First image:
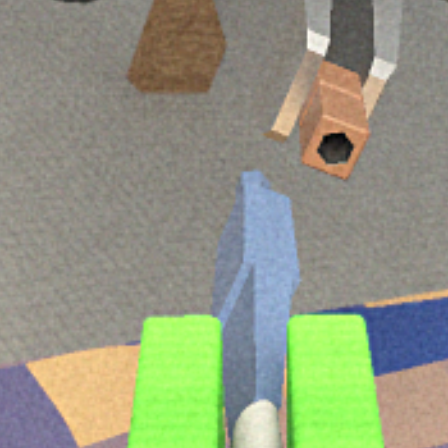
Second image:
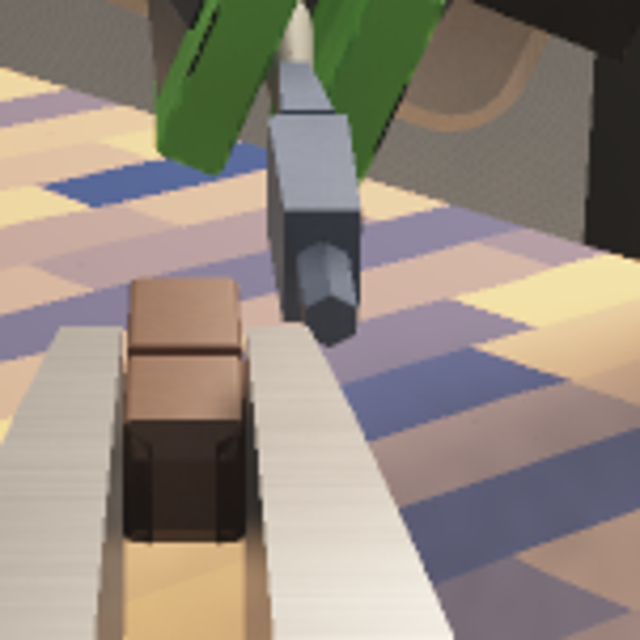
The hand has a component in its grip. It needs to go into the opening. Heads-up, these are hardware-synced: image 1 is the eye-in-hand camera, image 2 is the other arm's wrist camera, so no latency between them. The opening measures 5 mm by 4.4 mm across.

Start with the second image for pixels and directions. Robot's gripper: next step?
Move the component 10 mm to the left and 5 mm nearer to the camera. Then guide it straight in.
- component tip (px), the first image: (252, 183)
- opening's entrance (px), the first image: (335, 148)
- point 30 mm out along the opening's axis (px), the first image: (348, 253)
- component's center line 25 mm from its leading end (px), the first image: (253, 280)
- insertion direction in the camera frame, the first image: [-0.01, -0.55, 0.84]
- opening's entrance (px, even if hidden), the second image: (184, 331)
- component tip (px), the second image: (331, 321)
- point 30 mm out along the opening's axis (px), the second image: (184, 179)
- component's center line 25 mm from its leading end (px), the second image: (310, 200)
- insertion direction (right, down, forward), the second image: [0.00, 0.39, -0.92]
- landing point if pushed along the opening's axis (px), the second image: (340, 387)
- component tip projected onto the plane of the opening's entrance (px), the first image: (253, 147)
